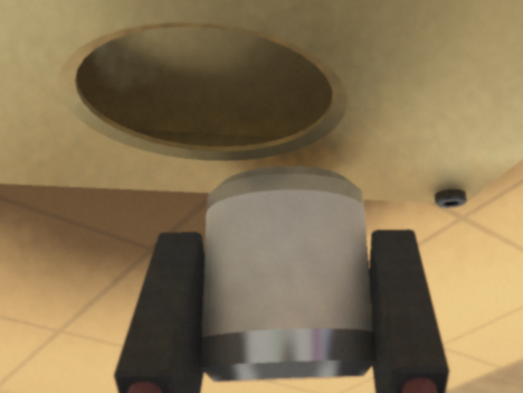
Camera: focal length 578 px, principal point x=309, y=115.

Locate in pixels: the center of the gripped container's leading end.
x=285, y=188

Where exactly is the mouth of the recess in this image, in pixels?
x=207, y=106

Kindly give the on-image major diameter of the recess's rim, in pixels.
259

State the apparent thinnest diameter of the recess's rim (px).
121

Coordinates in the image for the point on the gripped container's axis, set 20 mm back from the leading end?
x=287, y=308

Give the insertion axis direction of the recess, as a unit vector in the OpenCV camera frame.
[-0.01, -0.89, 0.46]

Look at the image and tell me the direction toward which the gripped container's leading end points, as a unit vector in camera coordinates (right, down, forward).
[-0.04, -0.90, 0.43]

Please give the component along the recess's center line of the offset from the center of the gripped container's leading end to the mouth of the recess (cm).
0.37

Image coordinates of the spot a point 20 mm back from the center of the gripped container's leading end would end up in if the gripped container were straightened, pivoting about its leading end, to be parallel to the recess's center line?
x=284, y=307

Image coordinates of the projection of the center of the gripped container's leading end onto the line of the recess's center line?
x=205, y=130

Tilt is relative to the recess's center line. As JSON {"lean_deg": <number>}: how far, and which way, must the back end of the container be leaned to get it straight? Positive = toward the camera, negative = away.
{"lean_deg": 1.9}

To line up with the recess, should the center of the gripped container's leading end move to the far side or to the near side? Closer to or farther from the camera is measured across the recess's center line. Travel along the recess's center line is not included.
near side

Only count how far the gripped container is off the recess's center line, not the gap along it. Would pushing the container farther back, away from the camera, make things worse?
Yes

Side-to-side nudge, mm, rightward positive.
-12.6 mm

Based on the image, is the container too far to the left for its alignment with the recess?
No

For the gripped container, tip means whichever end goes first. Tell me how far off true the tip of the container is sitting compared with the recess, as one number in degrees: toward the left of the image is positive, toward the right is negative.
1.5°

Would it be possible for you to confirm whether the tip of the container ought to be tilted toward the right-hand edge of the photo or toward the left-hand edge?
It ought to be tilted toward the right-hand edge.

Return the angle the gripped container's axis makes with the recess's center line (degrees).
2.4
